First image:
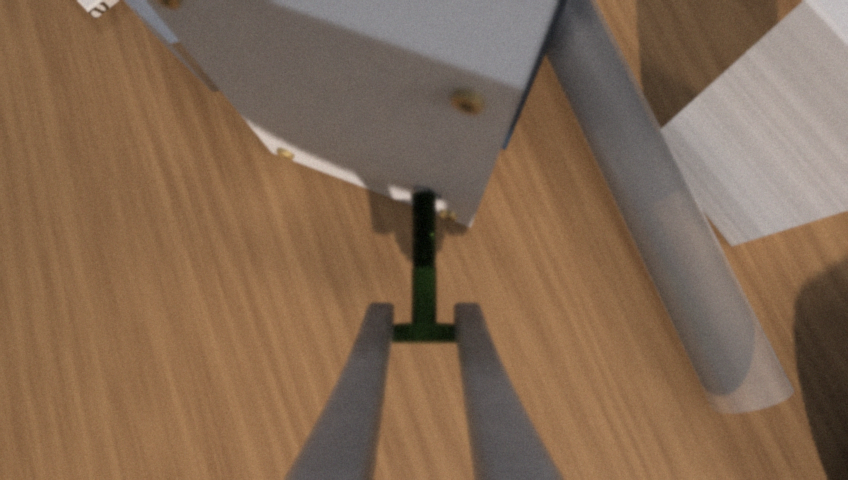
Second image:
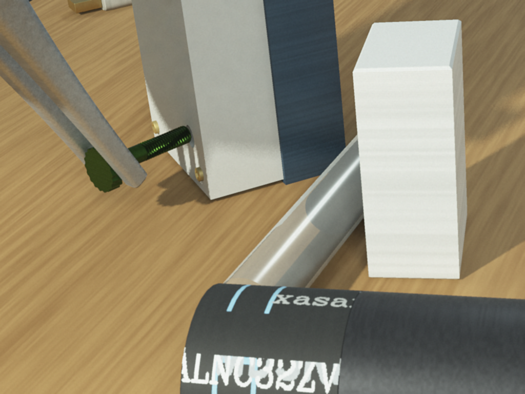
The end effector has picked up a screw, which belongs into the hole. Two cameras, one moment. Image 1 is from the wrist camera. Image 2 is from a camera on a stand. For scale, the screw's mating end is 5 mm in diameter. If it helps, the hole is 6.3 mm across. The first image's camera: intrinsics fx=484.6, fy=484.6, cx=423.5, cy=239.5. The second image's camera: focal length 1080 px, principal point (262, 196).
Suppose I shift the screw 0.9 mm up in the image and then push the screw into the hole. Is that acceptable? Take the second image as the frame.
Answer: Not yet. That move goes the wrong way. Swing the screw's back end 6° up in the image and 20° farther from the camera, pivoting on its tip. Move the screw 0.9 mm down in the image. Then slide it straight in.
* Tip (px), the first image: (424, 194)
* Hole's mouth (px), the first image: (427, 192)
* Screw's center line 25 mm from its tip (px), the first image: (424, 321)
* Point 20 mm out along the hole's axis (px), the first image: (390, 284)
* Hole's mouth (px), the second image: (190, 136)
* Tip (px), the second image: (185, 134)
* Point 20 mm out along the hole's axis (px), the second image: (118, 155)
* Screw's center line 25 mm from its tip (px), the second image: (110, 165)
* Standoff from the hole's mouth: 1.0 mm
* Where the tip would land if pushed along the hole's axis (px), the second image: (189, 133)
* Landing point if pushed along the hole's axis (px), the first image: (425, 190)

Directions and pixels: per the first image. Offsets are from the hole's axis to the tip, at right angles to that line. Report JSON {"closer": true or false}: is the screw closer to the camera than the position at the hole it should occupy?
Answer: {"closer": true}

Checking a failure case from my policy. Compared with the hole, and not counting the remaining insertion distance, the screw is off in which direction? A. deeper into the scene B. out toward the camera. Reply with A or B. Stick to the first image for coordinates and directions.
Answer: B
